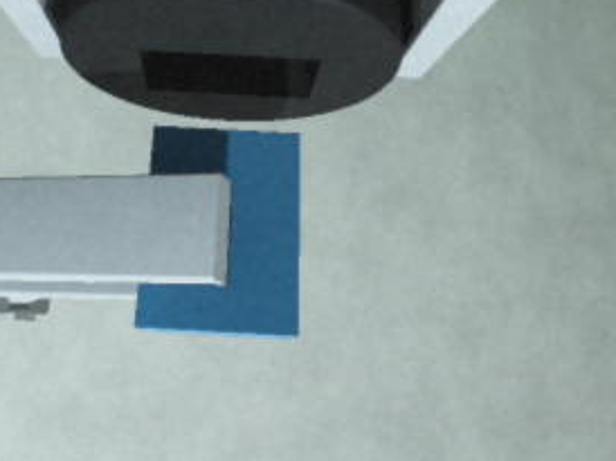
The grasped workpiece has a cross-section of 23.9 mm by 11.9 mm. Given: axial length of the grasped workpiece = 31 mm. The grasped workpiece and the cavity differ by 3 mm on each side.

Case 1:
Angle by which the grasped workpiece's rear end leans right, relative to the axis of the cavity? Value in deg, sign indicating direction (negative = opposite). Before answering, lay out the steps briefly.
Leading end at [226, 139]
30 mm back along its center line: [216, 330]
If it were straight, that would be at [216, 330]
The difference has a component of 0.0 px right
At about 6.59 px/mm, that's 0.0 / 6.59 = 0.0 mm
Its rear end leans asin(0.0 / 30) = 0° that way
Final answer: 0
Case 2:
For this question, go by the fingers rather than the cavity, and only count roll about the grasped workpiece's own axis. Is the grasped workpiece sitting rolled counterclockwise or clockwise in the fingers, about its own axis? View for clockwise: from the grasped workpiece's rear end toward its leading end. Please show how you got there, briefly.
Across its leading end, its midline runs from [156, 135] to [296, 143]
Square in the fingers, that would run from [161, 142] to [295, 136]
So it's rolled about 19° clockwise
Final answer: clockwise
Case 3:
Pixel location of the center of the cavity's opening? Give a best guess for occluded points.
[229, 75]
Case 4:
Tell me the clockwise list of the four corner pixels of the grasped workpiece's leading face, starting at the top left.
[153, 124], [300, 133], [293, 153], [158, 146]
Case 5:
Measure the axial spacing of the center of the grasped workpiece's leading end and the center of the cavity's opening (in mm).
10.8
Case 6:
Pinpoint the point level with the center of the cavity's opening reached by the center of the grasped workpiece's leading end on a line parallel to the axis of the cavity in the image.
[229, 80]
